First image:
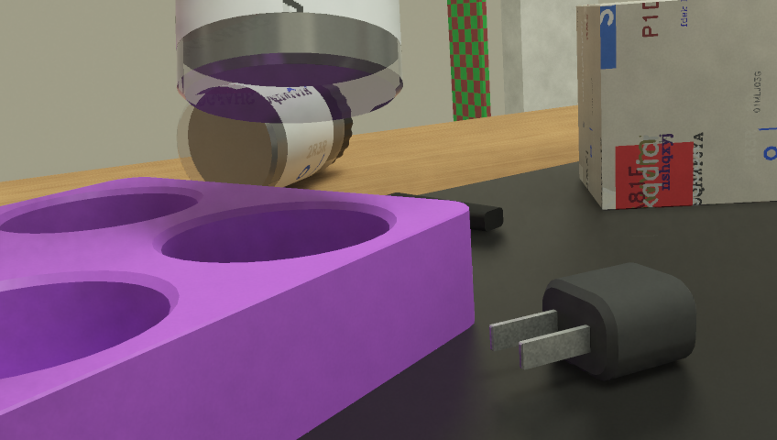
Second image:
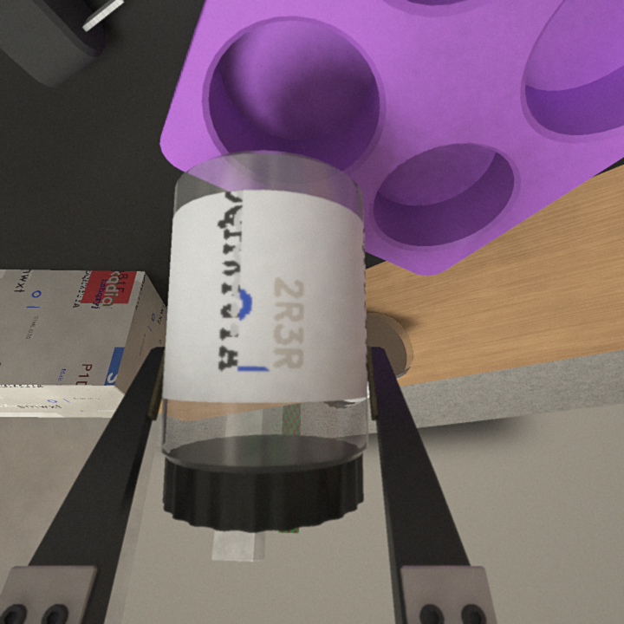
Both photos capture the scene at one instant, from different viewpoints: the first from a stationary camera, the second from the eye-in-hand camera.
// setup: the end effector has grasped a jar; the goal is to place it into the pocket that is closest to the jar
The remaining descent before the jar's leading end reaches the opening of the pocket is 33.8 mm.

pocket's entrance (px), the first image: [276, 227]
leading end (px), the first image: [291, 97]
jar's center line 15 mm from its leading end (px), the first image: [290, 42]
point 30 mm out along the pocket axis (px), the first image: [264, 115]
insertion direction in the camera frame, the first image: [0.07, 0.97, 0.23]
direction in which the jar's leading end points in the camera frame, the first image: [0.05, 0.99, -0.14]
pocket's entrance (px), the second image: [294, 121]
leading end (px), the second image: [271, 198]
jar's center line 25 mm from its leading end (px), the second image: [270, 273]
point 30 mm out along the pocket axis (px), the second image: [292, 179]
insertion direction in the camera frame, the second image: [0.00, -0.86, 0.50]
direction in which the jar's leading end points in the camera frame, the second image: [0.00, -0.99, 0.15]
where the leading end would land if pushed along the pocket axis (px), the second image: [276, 131]
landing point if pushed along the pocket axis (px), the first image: [304, 222]

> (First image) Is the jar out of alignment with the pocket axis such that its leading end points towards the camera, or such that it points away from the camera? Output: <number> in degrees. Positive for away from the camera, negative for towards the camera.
-21

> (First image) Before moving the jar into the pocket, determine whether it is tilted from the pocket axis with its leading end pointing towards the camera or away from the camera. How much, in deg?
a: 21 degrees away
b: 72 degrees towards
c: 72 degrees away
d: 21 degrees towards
d

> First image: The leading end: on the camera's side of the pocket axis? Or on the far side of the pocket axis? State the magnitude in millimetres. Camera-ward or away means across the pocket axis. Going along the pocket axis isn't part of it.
3 mm to the far side

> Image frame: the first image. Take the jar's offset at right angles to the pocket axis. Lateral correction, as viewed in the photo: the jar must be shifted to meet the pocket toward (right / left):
Left
